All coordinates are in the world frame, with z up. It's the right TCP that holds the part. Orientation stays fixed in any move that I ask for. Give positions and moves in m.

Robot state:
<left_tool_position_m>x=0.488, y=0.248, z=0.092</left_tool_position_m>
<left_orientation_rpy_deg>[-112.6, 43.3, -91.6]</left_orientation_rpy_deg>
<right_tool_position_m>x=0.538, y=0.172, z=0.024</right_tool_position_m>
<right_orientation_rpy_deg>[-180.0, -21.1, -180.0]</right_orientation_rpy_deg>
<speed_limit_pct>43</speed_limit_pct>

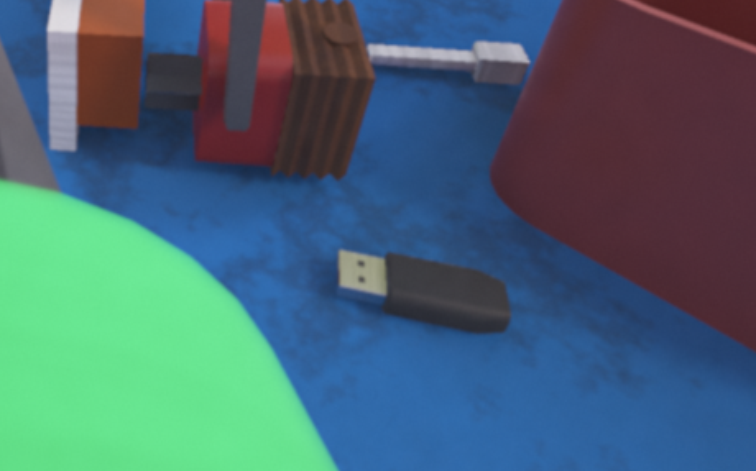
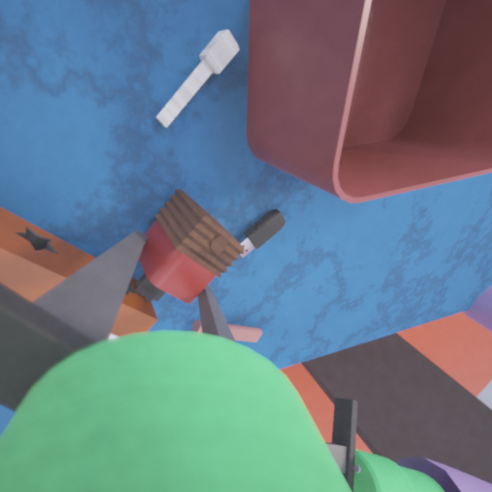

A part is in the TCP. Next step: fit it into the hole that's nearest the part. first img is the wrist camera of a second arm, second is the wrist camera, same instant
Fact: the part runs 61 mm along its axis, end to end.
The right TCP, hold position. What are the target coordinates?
x=0.538, y=0.172, z=0.024
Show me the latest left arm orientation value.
[-112.6, 43.3, -91.6]
